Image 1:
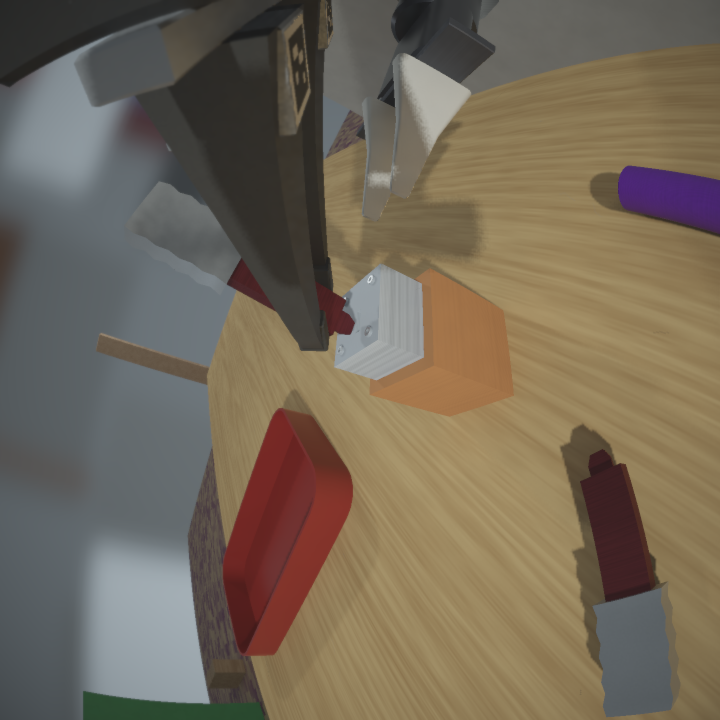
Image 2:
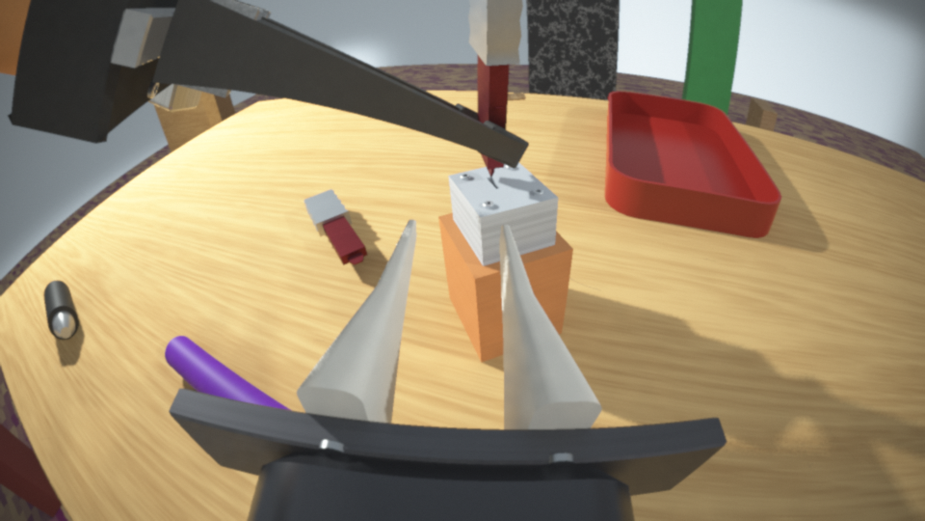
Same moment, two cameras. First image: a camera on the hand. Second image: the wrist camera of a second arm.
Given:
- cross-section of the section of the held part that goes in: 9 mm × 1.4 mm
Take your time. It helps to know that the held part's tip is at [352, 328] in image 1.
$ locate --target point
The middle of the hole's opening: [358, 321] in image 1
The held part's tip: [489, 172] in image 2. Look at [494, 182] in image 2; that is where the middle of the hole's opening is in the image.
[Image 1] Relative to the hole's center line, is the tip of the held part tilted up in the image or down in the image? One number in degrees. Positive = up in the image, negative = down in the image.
-9

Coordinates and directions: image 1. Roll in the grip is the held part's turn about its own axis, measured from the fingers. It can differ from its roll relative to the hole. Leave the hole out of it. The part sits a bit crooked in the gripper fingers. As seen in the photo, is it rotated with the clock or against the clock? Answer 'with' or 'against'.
with

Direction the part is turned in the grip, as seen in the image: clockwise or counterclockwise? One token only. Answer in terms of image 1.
clockwise

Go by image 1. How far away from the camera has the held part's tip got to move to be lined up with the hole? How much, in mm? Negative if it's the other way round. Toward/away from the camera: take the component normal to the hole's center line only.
2.4

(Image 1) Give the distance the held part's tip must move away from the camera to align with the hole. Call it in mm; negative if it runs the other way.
2.4

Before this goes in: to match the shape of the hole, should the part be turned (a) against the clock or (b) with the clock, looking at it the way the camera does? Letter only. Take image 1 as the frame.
a

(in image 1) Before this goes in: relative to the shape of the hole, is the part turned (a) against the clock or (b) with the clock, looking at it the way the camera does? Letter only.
b

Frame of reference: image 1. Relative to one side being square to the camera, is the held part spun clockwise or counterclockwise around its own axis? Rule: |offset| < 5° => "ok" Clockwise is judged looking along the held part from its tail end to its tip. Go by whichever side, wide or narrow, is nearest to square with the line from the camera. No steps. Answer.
Counterclockwise

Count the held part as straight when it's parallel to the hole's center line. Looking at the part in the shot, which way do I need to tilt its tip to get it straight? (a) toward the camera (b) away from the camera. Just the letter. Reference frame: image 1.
b

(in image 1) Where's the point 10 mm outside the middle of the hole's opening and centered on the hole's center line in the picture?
[336, 312]

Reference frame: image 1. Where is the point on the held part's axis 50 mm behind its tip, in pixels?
[239, 264]

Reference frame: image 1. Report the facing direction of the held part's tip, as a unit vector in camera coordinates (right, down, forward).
[0.80, 0.44, 0.40]

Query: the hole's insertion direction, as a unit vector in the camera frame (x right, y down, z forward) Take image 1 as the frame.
[0.83, 0.28, 0.48]

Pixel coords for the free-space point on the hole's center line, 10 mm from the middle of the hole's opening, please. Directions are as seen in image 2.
[493, 159]

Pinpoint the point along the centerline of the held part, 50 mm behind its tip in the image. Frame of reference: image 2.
[492, 54]

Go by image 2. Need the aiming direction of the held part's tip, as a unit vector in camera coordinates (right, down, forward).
[0.02, 0.65, 0.76]

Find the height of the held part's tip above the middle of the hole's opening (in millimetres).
2.4 mm

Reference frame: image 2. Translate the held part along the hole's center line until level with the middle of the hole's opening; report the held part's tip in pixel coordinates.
[489, 177]

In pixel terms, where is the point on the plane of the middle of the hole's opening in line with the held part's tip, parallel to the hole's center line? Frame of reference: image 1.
[357, 330]

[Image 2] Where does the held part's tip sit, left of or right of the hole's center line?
Left

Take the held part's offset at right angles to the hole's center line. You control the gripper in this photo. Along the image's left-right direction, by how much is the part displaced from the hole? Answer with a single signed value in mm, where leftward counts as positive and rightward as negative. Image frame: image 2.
+1.6 mm
